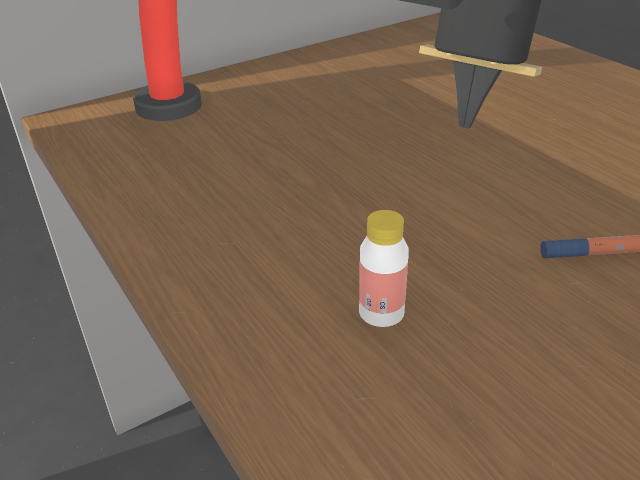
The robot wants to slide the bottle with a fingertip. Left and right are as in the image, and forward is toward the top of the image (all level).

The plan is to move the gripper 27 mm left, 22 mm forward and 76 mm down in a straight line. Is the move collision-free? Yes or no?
Yes
